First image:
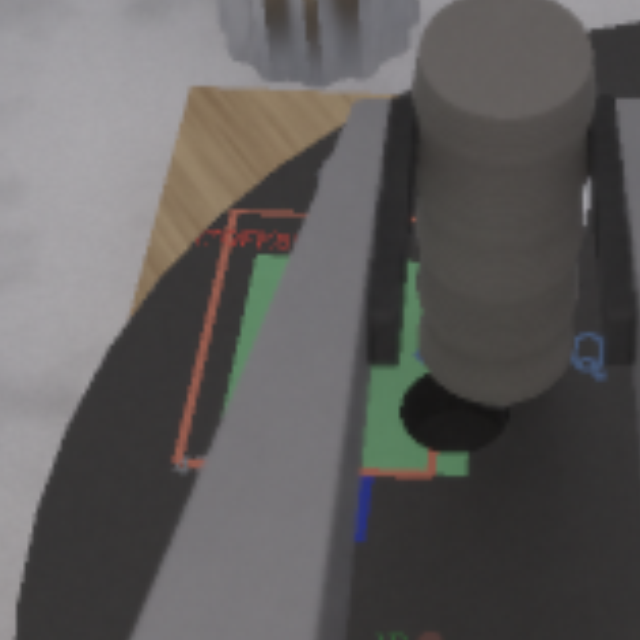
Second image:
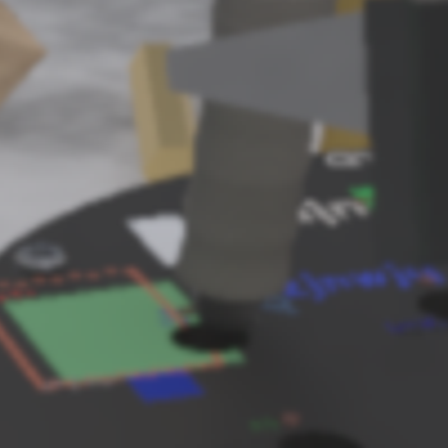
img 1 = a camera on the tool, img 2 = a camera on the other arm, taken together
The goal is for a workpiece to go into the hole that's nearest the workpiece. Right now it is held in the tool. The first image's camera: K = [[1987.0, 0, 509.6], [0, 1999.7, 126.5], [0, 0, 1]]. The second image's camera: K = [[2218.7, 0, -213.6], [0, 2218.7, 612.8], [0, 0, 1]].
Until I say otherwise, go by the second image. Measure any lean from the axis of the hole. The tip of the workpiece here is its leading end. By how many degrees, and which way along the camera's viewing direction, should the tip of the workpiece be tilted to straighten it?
5° toward the camera
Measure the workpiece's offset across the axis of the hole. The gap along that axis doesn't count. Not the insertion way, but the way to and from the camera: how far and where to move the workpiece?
4 mm closer to the camera
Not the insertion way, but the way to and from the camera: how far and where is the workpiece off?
4 mm too far from the camera
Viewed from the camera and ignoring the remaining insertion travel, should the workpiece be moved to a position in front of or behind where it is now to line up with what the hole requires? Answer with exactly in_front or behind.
in_front
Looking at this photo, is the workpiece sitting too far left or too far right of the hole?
It's sitting too far right.
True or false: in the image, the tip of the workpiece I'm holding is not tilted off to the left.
False
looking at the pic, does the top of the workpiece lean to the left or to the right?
right
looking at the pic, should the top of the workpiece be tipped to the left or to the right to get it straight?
left
